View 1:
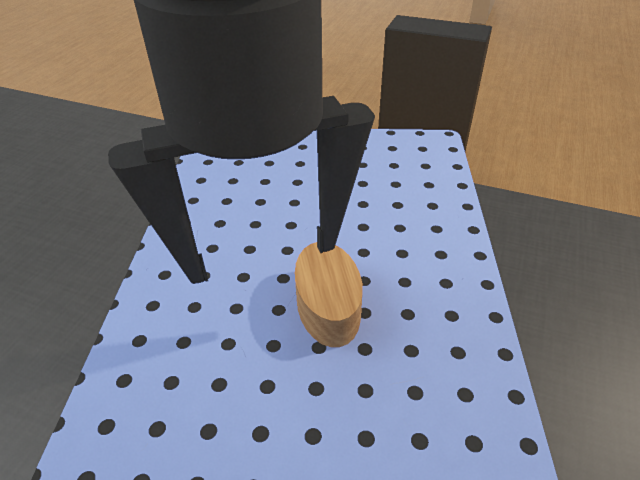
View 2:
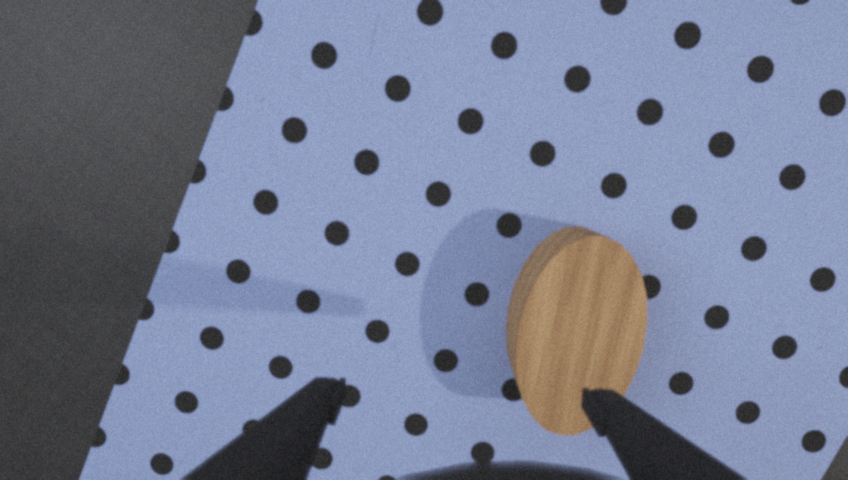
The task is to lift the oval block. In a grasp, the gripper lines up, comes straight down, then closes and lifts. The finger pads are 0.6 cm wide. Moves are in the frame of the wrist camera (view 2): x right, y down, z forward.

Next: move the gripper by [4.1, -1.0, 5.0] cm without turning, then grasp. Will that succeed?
Yes
